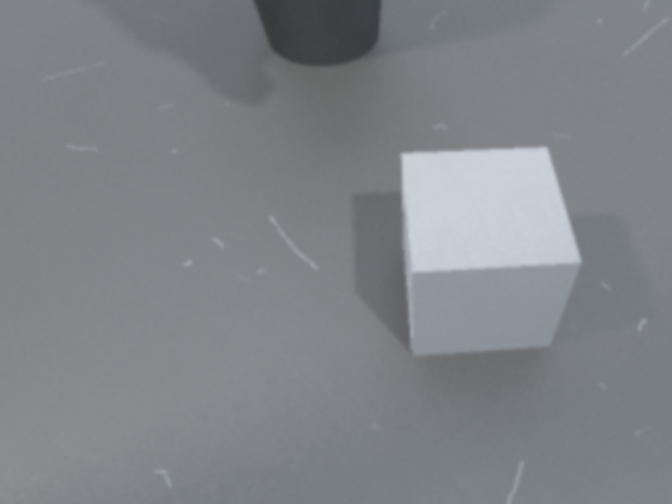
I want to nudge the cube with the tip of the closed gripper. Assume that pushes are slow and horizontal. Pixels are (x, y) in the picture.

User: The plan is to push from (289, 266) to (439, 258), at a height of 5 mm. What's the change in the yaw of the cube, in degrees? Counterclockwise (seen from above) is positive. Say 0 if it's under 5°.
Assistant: -31
